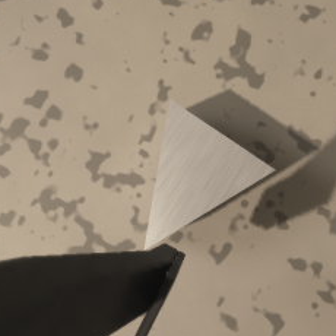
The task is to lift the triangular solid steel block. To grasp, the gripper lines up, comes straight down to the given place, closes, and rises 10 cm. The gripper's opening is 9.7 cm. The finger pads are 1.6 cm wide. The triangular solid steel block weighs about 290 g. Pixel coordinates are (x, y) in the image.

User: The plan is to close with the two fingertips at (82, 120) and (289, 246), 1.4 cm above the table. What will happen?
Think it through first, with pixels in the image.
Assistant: Way in: clear.
The fingers overlap it by 1.8 cm from their tips.
Width at the pads: 3.1 cm
Once gripped, the pads press on it about 25° from head-on.
Weight: about 290 g
Center of mass: (198, 173), 0.6 cm horizontally from the middle of where it's gripped
The pads can hold that.
Answer: It's held firmly, and lifts cleanly.
